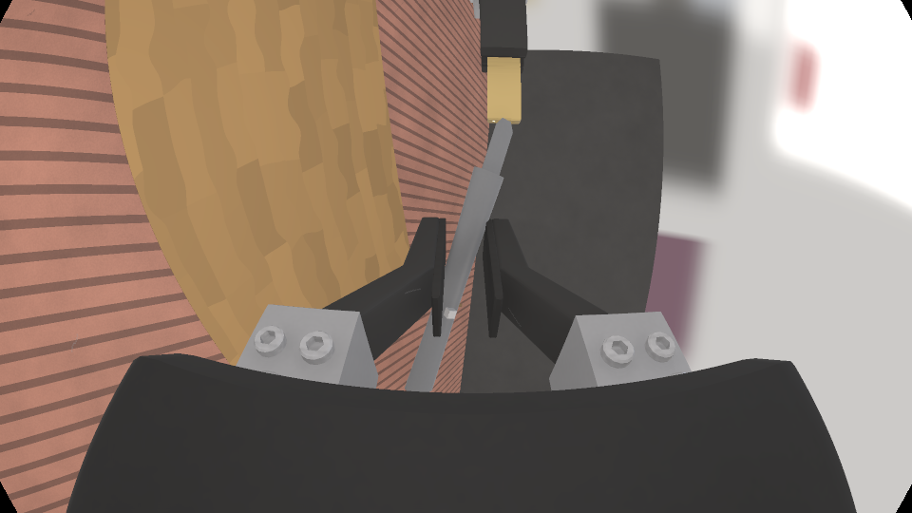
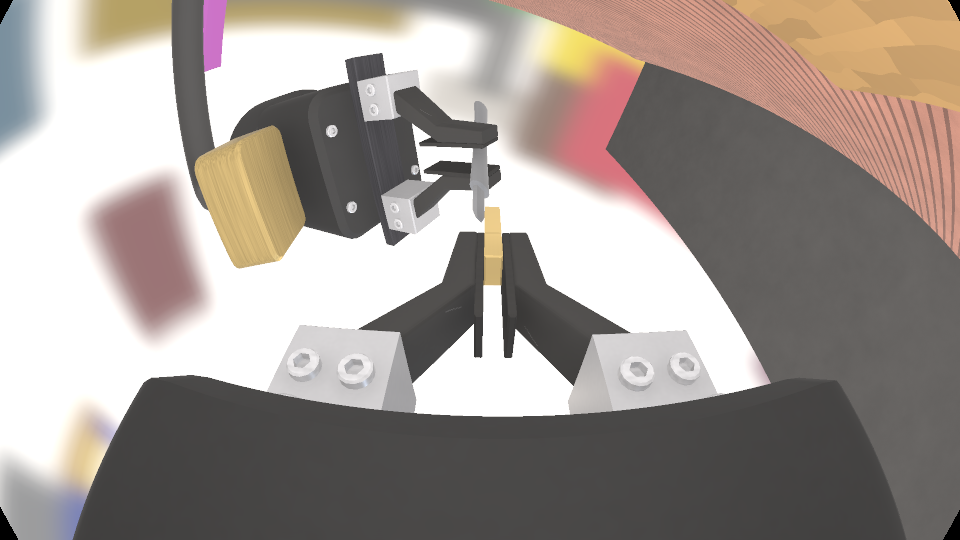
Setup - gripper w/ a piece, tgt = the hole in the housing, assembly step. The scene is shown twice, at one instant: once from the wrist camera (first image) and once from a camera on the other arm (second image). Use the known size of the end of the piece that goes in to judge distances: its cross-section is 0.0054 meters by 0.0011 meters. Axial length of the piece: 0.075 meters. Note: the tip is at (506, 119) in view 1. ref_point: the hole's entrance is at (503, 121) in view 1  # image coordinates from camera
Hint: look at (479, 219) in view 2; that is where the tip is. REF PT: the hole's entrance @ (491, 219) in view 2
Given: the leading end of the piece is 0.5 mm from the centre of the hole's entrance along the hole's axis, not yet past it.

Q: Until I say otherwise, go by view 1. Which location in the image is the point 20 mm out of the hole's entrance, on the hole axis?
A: (502, 199)
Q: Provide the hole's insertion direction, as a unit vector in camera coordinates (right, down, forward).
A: [0.02, -0.99, -0.15]
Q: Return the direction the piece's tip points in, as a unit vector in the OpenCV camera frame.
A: [0.30, -0.94, -0.16]
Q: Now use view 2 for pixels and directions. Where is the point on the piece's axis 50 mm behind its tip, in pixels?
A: (480, 133)
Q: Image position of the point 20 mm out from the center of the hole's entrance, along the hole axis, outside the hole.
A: (491, 192)
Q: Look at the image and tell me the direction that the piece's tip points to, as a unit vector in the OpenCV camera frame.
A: [-0.01, 0.79, -0.62]
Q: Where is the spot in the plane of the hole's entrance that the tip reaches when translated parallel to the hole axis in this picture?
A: (479, 220)
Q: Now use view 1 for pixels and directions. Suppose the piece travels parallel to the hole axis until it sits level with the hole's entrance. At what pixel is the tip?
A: (506, 118)
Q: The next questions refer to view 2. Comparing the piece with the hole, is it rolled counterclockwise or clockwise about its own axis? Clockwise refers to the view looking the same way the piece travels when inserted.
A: clockwise
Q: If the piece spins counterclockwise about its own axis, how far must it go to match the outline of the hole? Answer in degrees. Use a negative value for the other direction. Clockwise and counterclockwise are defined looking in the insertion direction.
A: +36.2
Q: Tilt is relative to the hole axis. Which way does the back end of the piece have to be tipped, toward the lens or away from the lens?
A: Away from the lens
